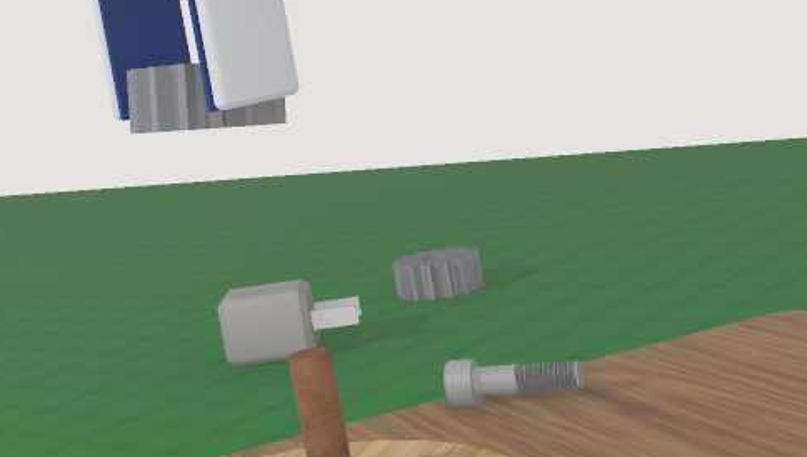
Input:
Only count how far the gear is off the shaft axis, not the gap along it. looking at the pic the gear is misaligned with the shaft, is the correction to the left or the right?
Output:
to the right
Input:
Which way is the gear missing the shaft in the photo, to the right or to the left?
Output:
It's missing it to the left.
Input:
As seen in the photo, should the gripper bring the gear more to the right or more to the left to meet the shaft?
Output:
It should bring it more to the right.
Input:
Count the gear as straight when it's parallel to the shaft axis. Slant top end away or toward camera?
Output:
toward
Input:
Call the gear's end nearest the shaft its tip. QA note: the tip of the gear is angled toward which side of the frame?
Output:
Left
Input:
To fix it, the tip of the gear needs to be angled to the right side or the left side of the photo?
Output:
It needs to be angled to the right side.
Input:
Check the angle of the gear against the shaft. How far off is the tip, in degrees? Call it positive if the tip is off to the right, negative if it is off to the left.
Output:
-7°
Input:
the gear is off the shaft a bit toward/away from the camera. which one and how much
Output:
toward, 4.5 mm
